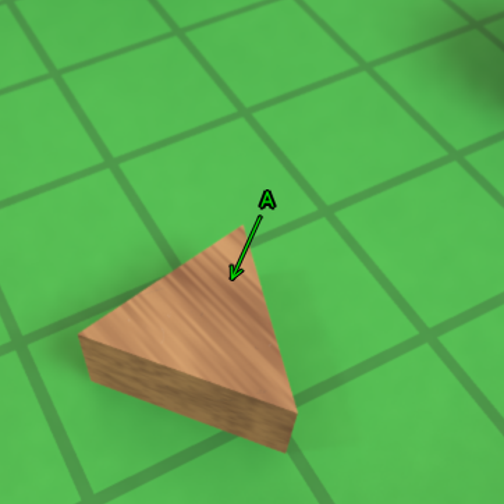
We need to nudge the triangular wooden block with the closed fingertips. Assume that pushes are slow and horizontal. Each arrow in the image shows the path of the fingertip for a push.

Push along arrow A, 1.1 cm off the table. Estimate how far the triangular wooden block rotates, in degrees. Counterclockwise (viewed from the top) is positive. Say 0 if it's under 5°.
0
